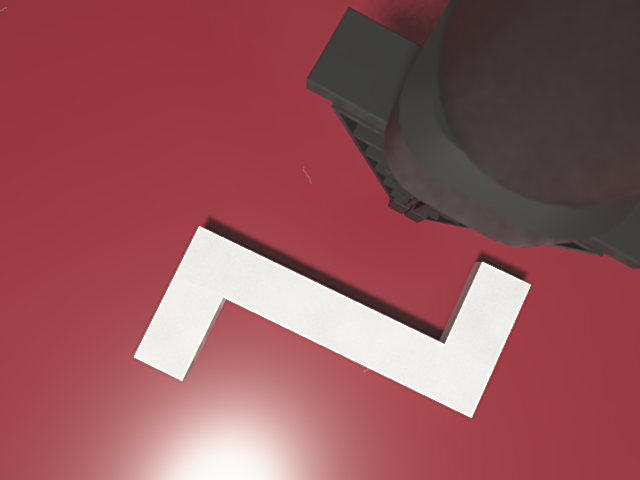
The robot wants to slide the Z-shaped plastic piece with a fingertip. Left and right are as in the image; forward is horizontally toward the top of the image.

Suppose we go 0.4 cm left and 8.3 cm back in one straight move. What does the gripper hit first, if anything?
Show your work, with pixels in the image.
Path of the gripper's tip: (409, 203) to (402, 393)
Height above the table: 0.6 cm to 0.6 cm
After 4.8 cm, a finger hits the Z-shaped plastic piece at (414, 330).
Answer: The Z-shaped plastic piece
